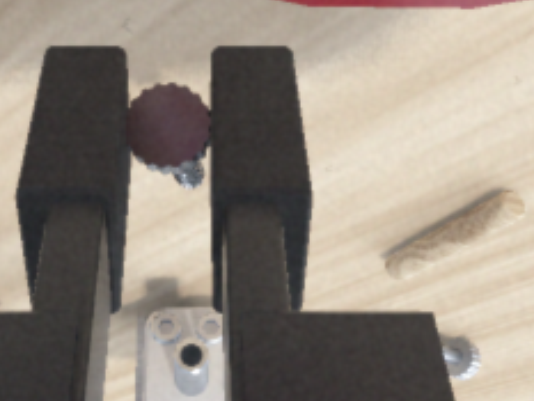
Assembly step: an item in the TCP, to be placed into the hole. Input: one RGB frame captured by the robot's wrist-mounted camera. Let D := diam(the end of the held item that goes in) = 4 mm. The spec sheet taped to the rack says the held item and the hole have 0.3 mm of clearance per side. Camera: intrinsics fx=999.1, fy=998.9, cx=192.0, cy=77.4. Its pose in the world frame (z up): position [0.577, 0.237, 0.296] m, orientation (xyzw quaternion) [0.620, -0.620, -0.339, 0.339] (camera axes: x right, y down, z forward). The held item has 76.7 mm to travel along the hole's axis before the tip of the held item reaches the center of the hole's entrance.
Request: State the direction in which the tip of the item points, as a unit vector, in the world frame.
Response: [-0.96, -0.10, -0.26]

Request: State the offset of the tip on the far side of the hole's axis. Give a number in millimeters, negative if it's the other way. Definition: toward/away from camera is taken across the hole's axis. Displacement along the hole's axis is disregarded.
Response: +0.2

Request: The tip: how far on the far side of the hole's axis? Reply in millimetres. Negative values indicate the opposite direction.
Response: +0.2

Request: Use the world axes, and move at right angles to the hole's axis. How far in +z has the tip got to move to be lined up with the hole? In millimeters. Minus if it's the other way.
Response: +0.2

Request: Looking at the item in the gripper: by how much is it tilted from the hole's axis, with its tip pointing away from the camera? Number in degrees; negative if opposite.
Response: +15

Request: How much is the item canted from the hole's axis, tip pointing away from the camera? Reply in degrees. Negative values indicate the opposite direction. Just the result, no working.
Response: +15

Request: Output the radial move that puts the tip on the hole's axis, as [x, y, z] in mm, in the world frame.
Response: [0.0, -0.1, 0.2]
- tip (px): x=190, y=174
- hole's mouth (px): x=191, y=355
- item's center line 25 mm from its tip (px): x=167, y=126
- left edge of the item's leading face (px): x=175, y=175
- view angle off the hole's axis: 17°
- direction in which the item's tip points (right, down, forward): [0.10, 0.30, 0.95]
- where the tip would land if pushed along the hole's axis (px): x=190, y=354
